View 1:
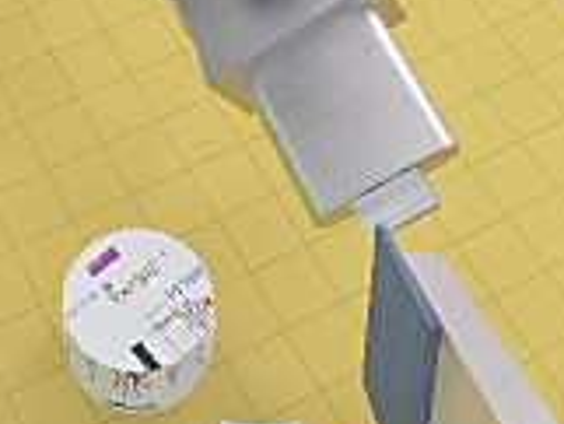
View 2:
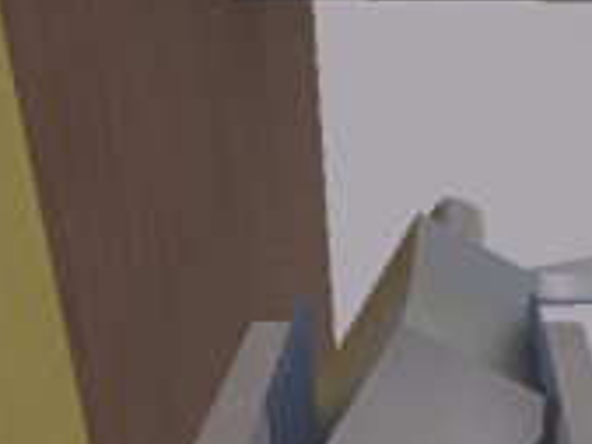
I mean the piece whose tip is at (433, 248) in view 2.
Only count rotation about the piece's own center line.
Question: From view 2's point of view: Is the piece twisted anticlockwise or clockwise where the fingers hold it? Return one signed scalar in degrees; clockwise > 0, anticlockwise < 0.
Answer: 30
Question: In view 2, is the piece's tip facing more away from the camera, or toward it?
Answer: away
